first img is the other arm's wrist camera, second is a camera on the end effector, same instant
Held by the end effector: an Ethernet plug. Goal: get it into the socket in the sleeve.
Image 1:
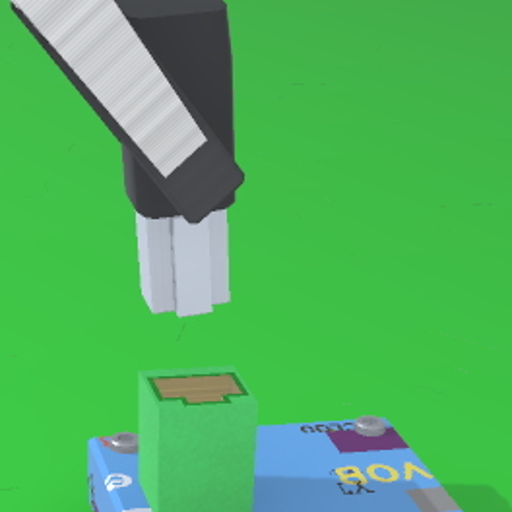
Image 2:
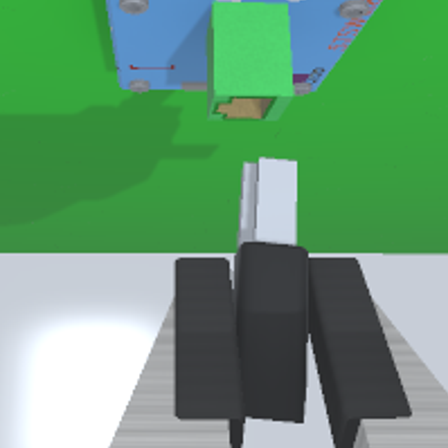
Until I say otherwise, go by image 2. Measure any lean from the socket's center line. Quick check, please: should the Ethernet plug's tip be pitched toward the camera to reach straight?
Yes

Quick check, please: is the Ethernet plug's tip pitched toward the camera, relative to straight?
No
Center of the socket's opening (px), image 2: (248, 108)
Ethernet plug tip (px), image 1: (185, 299)
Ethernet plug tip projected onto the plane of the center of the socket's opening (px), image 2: (270, 106)
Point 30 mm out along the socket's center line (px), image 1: (203, 181)
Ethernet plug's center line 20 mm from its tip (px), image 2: (269, 280)
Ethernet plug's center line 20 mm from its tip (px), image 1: (178, 163)
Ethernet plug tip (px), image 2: (273, 168)
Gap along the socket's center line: 12.0 mm
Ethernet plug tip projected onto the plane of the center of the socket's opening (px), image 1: (183, 376)
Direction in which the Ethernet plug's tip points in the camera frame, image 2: [0.10, -0.90, 0.42]
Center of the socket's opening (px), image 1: (197, 386)

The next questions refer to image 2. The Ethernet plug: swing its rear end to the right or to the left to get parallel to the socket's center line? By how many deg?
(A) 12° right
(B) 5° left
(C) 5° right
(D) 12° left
C

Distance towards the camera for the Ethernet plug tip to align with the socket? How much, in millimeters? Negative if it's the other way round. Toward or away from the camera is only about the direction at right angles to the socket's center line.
-0.4

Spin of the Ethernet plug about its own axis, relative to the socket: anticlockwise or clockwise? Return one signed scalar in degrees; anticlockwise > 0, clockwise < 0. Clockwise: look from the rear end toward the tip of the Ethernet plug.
2

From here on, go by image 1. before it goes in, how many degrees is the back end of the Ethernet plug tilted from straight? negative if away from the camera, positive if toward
+7°
